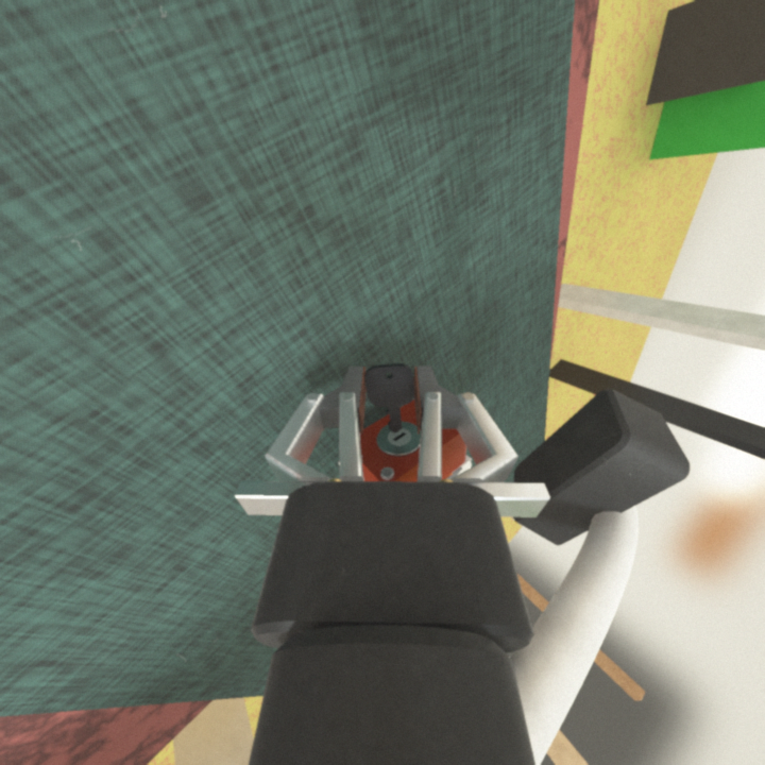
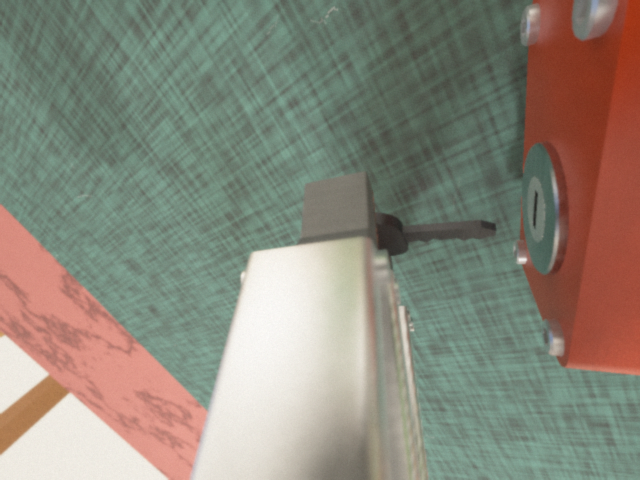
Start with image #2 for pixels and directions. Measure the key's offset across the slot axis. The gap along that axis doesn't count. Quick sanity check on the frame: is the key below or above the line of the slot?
Below
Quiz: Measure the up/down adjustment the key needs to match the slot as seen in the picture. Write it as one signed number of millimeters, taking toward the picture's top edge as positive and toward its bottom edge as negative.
+3.5 mm
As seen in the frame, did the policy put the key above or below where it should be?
Below
